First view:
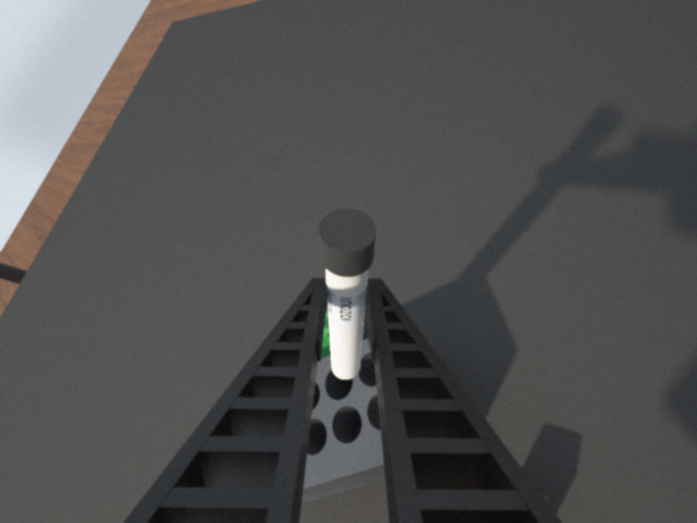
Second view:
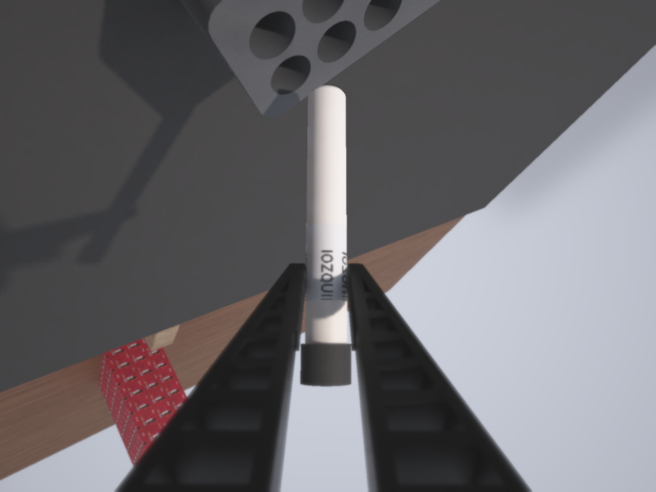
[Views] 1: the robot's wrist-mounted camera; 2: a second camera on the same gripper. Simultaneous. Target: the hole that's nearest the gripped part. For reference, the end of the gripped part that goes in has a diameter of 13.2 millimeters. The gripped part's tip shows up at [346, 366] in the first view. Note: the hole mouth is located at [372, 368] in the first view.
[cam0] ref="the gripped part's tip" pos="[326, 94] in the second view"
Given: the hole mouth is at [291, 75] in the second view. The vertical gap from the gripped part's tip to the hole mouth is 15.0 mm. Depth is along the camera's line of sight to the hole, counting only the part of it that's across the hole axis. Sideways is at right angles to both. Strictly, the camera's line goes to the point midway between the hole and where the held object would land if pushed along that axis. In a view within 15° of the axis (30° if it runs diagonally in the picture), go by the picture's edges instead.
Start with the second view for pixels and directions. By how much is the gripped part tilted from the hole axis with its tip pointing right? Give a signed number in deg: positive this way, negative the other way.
34.2
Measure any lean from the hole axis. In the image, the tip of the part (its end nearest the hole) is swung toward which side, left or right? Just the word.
right
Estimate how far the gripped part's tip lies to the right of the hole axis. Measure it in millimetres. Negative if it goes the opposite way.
5.7
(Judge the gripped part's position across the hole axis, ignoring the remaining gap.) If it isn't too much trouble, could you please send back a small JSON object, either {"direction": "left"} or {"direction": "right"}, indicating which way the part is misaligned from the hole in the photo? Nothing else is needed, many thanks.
{"direction": "right"}
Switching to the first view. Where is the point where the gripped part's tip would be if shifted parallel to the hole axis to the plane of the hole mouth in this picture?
[362, 371]
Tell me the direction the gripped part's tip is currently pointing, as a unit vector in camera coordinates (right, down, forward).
[-0.01, 0.59, 0.81]
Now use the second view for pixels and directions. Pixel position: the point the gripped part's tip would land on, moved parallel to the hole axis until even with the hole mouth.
[304, 67]
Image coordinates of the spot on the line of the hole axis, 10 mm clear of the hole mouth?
[305, 94]
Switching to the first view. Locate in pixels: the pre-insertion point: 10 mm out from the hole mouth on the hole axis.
[362, 365]
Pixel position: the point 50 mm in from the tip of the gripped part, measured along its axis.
[346, 314]
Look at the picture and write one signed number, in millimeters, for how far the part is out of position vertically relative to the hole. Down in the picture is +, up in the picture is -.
+2.9 mm
